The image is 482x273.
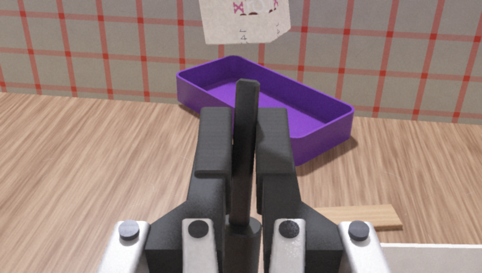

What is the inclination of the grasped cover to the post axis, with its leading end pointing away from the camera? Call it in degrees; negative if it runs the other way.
-2
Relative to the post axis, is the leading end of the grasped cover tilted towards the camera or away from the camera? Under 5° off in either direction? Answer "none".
none
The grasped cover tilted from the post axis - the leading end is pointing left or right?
right
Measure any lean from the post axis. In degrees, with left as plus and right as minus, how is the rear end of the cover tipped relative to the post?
+11°
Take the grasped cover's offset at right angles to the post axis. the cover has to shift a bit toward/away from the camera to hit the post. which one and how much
away, 3.3 mm
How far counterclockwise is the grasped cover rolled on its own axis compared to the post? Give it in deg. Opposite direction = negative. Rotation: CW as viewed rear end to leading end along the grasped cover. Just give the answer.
-14
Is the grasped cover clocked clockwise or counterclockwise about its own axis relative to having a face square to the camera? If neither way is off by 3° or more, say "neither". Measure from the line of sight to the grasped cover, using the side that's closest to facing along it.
clockwise
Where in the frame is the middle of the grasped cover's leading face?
(249, 36)
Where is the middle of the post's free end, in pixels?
(248, 80)
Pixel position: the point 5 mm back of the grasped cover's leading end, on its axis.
(246, 16)
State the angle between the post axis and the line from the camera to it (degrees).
71°
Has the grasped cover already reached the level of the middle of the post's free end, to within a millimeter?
no
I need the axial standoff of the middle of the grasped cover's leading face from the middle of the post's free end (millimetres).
12.5 mm
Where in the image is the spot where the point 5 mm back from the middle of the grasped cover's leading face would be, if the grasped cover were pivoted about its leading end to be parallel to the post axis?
(250, 16)
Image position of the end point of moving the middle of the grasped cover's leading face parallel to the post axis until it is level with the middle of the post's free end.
(246, 84)
